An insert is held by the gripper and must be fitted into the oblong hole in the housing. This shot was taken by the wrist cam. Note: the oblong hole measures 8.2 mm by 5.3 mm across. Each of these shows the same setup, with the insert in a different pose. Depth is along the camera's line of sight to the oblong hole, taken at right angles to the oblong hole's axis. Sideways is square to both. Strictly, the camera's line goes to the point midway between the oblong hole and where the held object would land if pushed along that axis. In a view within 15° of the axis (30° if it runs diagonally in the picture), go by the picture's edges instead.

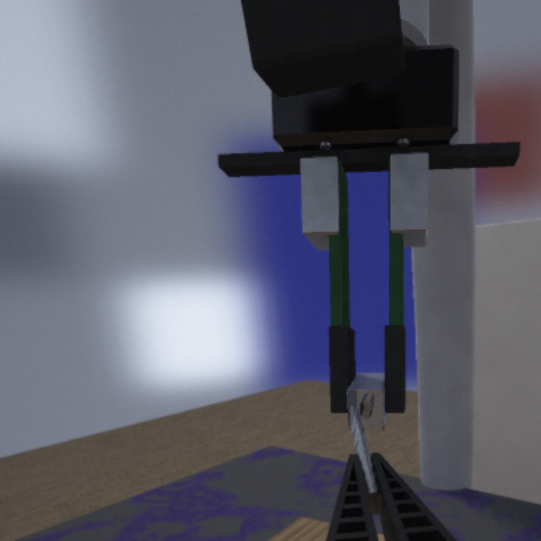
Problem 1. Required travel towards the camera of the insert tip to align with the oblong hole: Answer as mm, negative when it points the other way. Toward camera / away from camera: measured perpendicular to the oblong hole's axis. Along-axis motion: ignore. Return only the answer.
-0.3

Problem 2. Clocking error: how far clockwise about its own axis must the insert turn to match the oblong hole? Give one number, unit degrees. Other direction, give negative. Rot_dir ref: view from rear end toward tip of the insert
0

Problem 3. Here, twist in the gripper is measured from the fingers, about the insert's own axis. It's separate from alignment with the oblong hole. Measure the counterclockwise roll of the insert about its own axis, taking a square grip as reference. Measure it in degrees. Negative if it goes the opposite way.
0
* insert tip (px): (354, 413)

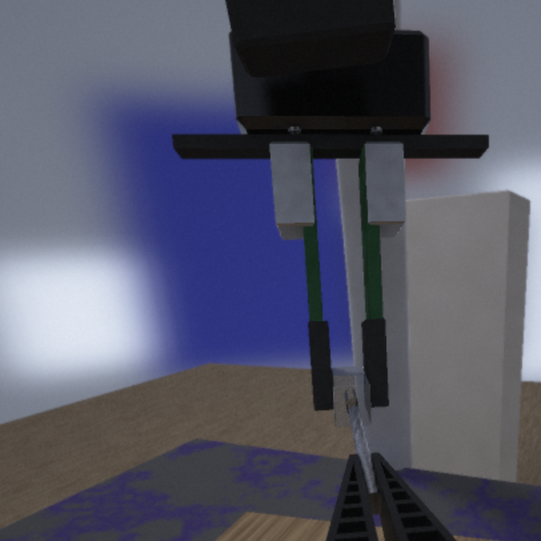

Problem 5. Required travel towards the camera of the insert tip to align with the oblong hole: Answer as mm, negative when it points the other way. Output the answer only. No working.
0.0

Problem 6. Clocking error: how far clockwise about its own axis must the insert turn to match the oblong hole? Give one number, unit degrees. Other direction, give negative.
0

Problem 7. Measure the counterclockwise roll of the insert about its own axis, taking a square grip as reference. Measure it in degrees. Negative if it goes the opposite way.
0

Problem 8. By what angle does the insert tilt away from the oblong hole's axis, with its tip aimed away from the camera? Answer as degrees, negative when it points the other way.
0
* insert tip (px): (354, 413)

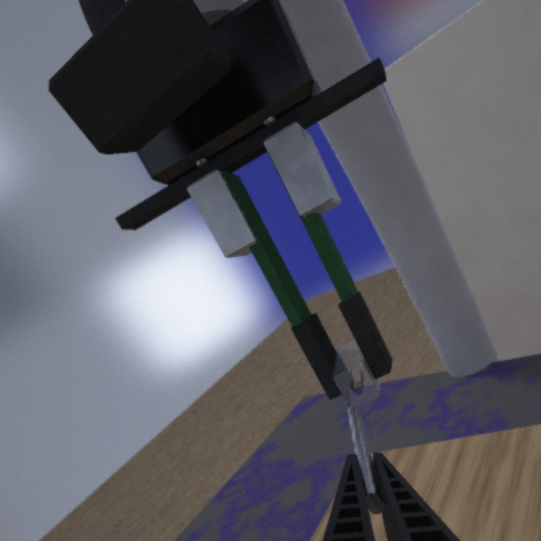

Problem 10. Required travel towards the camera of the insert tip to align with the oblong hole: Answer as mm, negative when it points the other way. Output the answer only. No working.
-2.9

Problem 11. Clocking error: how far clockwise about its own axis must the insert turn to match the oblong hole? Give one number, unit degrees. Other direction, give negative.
4

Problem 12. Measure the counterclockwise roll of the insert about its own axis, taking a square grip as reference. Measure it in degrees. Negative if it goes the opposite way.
29

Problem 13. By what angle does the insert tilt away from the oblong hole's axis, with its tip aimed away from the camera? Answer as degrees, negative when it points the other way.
11
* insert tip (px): (354, 413)

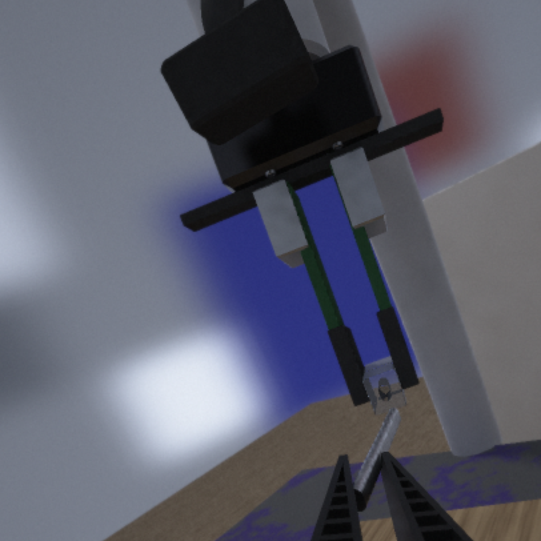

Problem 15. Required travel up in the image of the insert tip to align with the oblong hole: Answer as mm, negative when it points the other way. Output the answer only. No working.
2.1

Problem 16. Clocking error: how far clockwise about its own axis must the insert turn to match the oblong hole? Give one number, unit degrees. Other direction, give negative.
0

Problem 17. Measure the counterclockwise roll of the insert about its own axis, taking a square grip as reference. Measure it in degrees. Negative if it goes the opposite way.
19

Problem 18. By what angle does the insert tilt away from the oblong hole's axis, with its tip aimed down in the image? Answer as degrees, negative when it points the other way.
-1
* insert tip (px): (394, 415)

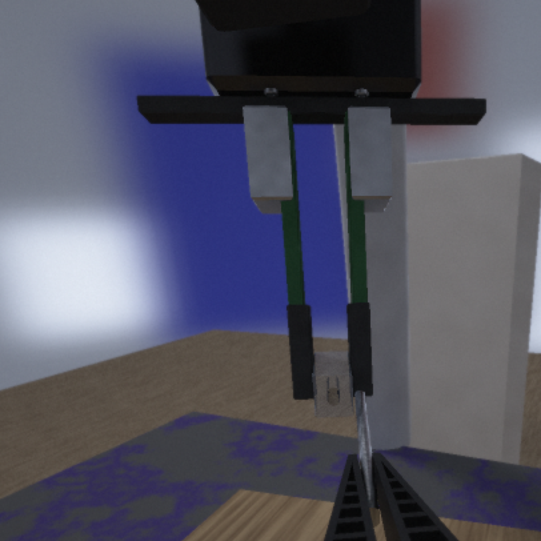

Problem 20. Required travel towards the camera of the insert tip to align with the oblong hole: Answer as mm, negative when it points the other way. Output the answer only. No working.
1.2

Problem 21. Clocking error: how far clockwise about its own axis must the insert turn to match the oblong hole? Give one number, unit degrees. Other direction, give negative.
0

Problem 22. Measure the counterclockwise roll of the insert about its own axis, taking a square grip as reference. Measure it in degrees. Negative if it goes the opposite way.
0

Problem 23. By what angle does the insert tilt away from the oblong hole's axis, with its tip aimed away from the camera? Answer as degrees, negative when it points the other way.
-5
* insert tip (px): (360, 398)
